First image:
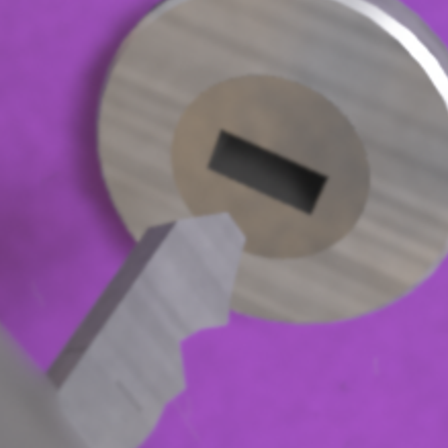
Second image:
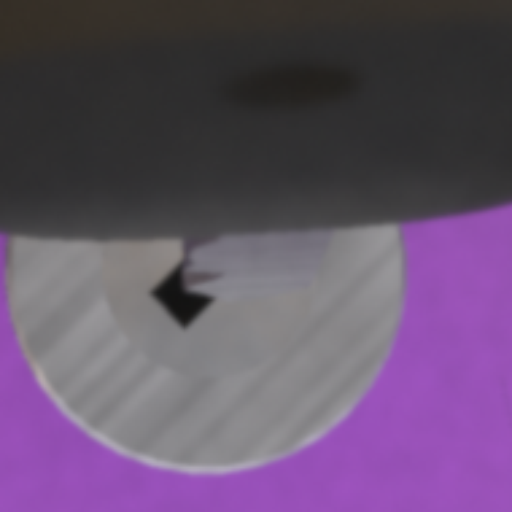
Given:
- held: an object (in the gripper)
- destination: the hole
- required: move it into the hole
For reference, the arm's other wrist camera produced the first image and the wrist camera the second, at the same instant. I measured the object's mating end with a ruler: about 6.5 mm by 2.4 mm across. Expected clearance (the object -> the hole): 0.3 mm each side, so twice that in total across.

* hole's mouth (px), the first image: (266, 172)
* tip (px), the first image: (220, 228)
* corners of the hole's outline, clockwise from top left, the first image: (221, 128), (329, 176), (311, 215), (206, 168)
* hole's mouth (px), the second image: (210, 268)
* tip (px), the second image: (243, 277)
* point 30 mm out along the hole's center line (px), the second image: (324, 270)
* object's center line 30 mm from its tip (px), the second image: (270, 111)
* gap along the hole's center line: 7.4 mm
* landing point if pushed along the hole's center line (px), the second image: (222, 276)
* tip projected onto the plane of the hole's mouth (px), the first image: (268, 160)

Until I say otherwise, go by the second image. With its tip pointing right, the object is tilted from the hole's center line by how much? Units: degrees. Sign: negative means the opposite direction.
+8

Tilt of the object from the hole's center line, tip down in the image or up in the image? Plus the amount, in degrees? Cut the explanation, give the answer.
down, 11 degrees

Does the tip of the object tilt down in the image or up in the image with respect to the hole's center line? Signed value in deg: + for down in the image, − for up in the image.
+11

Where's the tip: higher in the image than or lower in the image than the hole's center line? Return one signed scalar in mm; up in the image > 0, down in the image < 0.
-0.5

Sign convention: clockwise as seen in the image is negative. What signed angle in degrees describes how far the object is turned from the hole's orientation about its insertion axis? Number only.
-41

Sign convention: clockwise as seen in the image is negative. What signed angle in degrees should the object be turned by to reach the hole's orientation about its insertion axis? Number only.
41
